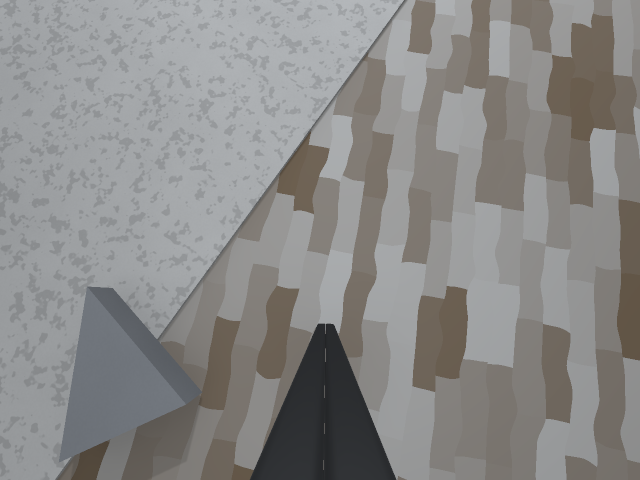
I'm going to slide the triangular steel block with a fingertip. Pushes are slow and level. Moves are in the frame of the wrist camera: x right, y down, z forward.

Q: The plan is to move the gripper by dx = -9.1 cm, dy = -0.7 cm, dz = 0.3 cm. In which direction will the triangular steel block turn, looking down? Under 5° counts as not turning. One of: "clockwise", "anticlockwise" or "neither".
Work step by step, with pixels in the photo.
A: The push goes from (325, 332) to (106, 312).
In the photo, it goes mostly left.
The center of mass is at (123, 375).
The push's line passes above the center of mass.
Pushing left, above the center of mass, turns it counterclockwise.
Answer: anticlockwise

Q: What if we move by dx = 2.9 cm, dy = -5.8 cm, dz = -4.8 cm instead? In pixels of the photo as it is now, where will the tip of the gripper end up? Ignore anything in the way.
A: (451, 150)
